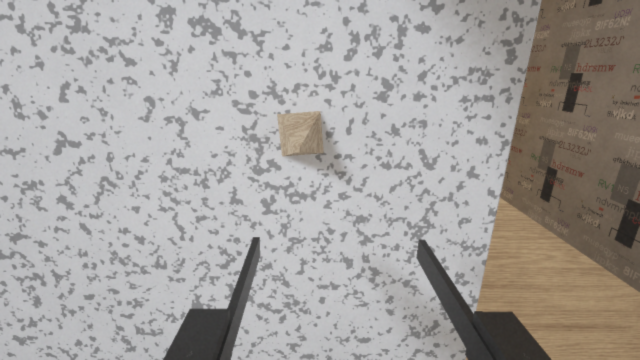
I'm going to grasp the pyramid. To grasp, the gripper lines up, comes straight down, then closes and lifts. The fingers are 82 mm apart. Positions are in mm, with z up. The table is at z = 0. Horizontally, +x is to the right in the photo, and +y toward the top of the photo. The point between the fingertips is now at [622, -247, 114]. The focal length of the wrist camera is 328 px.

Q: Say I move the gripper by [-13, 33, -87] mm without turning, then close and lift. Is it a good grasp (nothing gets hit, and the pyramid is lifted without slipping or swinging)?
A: Yes.

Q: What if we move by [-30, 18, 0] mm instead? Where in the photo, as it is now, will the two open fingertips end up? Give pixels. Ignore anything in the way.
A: [198, 213] and [361, 216]

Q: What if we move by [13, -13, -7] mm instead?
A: [286, 260] and [433, 262]

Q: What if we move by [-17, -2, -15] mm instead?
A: [234, 235] and [379, 237]

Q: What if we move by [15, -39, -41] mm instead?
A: [295, 265] and [415, 266]

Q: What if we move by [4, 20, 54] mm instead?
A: [243, 273] and [479, 276]

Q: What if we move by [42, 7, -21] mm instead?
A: [338, 216] and [479, 218]

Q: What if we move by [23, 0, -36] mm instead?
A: [306, 215] and [435, 218]

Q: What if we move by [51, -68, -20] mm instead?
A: [350, 322] and [476, 323]
